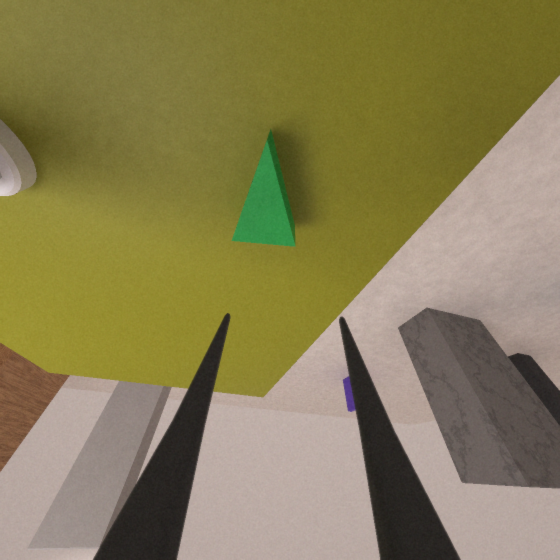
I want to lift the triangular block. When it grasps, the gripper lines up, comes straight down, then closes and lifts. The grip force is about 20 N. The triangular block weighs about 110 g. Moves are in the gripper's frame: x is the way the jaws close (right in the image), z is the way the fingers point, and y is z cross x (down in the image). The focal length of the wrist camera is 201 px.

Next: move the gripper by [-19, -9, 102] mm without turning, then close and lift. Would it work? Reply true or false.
false

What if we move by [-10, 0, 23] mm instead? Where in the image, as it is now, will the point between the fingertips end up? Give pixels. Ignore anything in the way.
[270, 286]

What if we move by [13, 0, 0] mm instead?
[306, 317]

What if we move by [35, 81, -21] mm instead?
[325, 396]

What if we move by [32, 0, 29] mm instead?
[332, 282]

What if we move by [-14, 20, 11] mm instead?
[264, 318]

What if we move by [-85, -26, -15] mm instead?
[97, 307]

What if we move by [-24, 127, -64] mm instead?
[251, 466]
